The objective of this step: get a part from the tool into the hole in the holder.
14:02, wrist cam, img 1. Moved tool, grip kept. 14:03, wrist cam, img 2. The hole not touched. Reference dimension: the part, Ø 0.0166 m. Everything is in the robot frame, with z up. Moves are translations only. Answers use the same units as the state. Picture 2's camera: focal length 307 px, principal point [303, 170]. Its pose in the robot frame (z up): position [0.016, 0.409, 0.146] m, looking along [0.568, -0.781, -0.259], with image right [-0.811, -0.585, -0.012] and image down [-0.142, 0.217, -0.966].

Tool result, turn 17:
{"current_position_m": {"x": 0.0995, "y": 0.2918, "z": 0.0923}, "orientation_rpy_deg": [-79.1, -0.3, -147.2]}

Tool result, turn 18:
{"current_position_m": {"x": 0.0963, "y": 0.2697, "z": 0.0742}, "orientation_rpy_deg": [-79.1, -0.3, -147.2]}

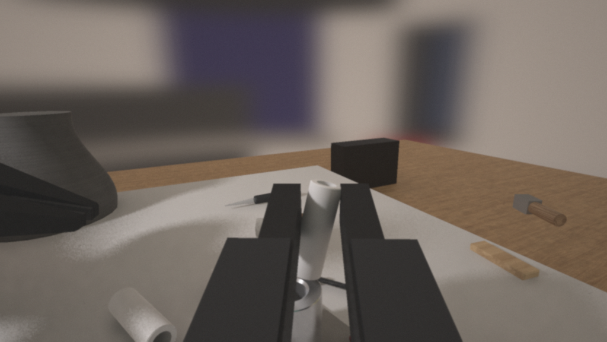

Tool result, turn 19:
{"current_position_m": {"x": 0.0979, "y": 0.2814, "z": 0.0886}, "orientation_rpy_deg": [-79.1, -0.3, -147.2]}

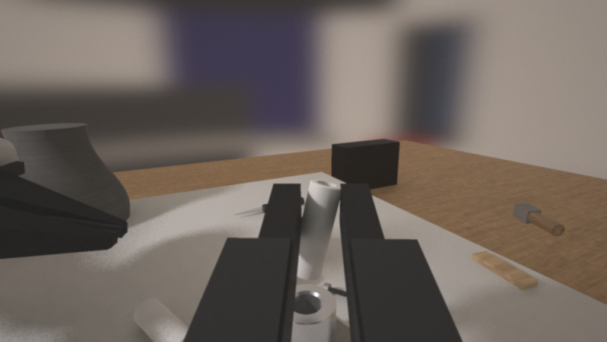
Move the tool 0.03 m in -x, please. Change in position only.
{"x": -0.0300, "y": 0.0000, "z": 0.0000}
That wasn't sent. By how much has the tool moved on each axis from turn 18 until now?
{"x": 0.0016, "y": 0.0117, "z": 0.0144}
